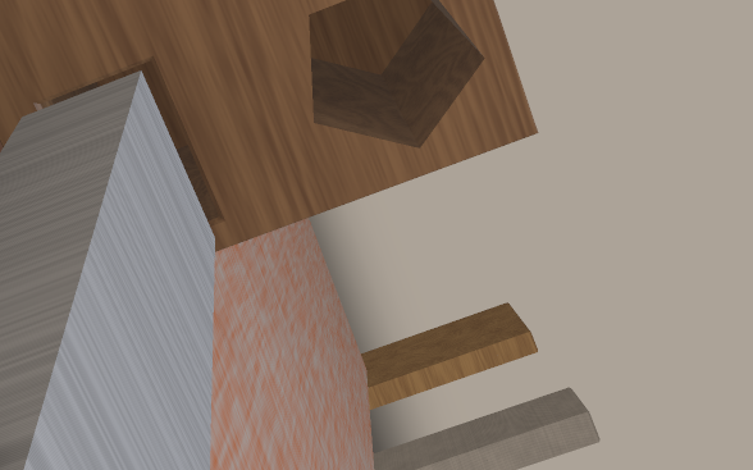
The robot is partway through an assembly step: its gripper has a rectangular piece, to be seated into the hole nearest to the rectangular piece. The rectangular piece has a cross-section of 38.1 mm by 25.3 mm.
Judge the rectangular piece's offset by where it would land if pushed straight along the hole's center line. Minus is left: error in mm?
-1.3 mm
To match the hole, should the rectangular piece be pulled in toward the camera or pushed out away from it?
Pushed out
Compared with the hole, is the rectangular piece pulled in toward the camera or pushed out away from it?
Pulled in
